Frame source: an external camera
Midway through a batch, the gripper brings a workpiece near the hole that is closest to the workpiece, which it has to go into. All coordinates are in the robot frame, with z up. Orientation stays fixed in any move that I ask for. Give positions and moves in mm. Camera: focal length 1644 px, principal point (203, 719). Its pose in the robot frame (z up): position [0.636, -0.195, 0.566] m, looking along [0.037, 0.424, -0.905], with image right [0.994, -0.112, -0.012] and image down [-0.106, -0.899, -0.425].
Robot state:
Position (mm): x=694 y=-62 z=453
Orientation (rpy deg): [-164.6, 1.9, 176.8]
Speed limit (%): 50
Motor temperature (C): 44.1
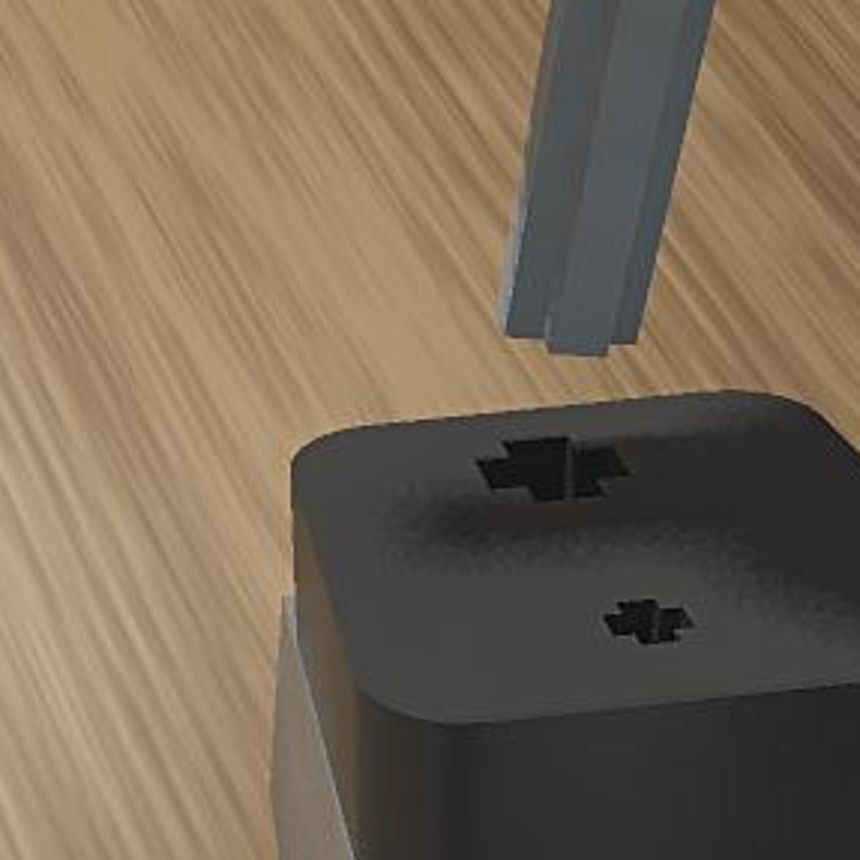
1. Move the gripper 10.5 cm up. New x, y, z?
x=694 y=-62 z=558
